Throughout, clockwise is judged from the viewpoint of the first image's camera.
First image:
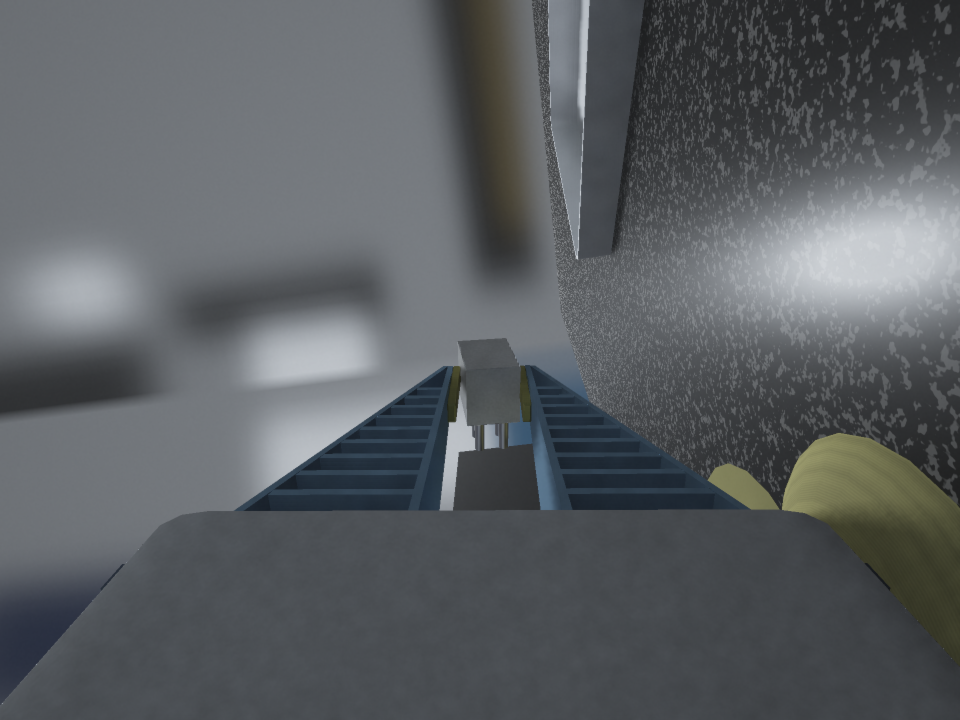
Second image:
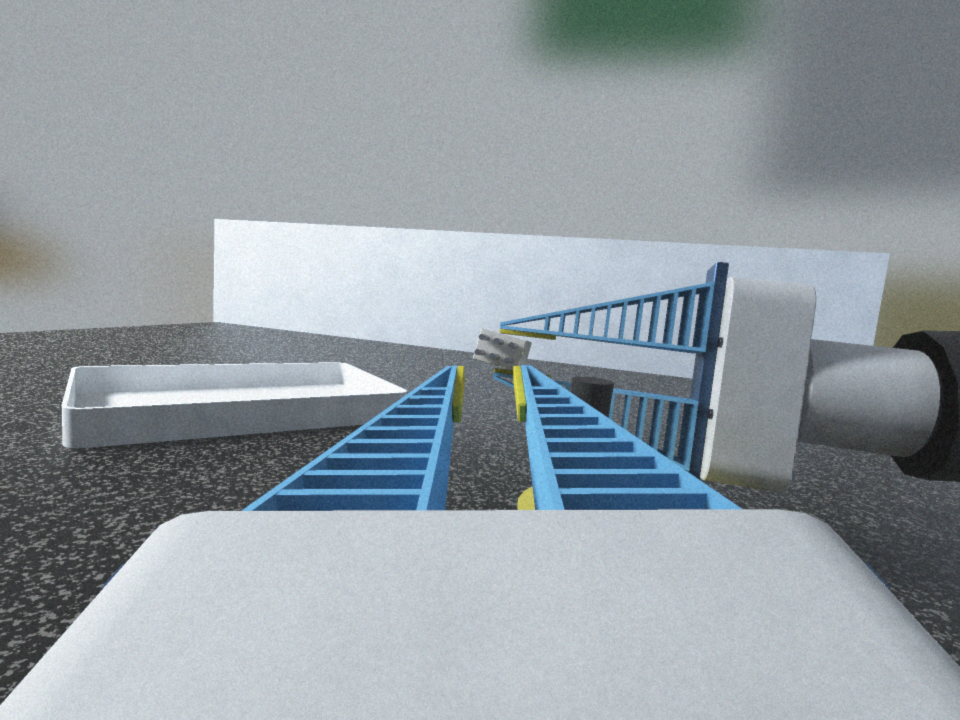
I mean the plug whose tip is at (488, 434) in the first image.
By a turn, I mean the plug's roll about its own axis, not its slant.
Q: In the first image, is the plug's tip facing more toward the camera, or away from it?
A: Away

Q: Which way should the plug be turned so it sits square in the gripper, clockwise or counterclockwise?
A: Clockwise
